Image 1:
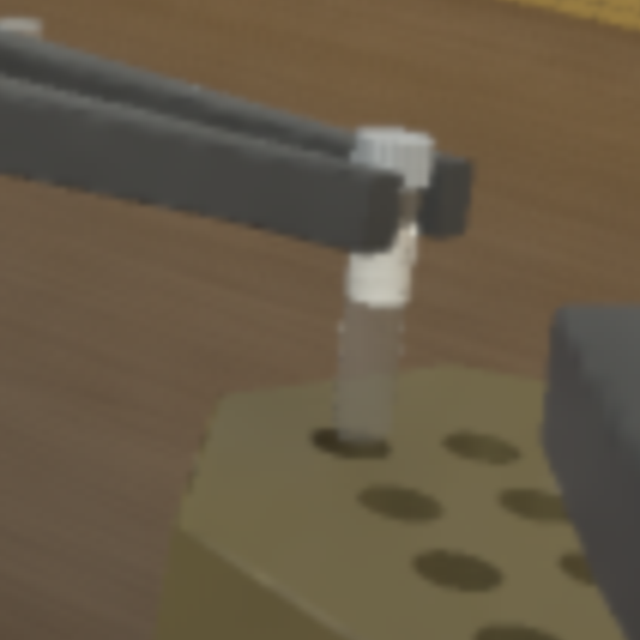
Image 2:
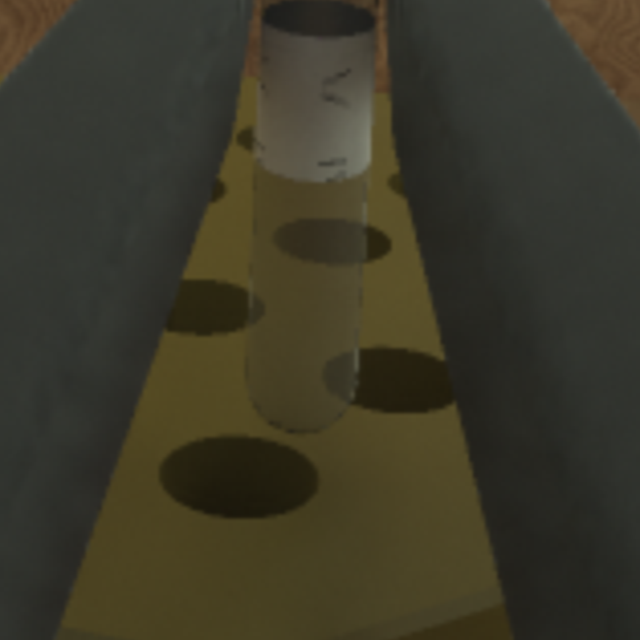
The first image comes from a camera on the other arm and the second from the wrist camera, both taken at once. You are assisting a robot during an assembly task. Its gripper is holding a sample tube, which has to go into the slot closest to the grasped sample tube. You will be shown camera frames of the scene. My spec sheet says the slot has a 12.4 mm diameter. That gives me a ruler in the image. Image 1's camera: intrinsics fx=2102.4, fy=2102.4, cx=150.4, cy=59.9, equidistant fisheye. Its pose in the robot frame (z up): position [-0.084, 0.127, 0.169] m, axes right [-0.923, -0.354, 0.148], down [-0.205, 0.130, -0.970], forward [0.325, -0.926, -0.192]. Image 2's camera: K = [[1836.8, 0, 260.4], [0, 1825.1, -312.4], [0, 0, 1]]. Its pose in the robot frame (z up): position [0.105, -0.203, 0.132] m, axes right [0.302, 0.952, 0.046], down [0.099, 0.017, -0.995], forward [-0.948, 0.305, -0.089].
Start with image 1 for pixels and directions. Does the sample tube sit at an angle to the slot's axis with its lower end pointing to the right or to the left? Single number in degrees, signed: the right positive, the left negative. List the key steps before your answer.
Lower end at (358, 445)
30 mm back along its center line: (382, 246)
If it were straight, that would be at (395, 250)
The difference has a component of 13.2 px to the left
At about 7.01 px/mm, that's 13.2 / 7.01 = 1.9 mm
Its top leans asin(1.9 / 30) = 4° that way, so its lower end points to the right
So: 4
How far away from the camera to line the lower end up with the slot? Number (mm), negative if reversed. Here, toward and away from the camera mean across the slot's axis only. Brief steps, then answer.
Image 1: lower end at (358, 445), slot at (350, 443)
Image 2: lower end at (298, 425), slot at (239, 475)
Let g be the gap along the axis, d the offset away from image 1's camera, and s the offset to the right in image 1
s ≈ 1.2 mm
In image 1 it looks 0.1 mm out along the axis: 0.94 g + 0.35 d = 0.1
In image 2 it looks 4.5 mm across the axis (right is positive): -0.87 d - 0.5 s = 4.5
Solving: g = 2.3 mm, d = -5.9 mm
So: 5.9
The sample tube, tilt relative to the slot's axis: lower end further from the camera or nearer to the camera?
nearer
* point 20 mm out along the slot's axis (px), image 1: (374, 318)
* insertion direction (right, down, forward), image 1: [-0.15, 0.97, 0.19]
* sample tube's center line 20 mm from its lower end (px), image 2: (310, 187)
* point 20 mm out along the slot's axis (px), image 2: (250, 224)
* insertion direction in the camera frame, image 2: [-0.05, 0.99, 0.09]
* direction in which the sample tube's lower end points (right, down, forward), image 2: [-0.04, 0.99, 0.16]
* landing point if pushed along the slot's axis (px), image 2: (297, 452)
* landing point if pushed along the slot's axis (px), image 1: (355, 459)
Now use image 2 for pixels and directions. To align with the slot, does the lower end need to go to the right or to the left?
left
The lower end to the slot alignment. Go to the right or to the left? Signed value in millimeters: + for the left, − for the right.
4.4
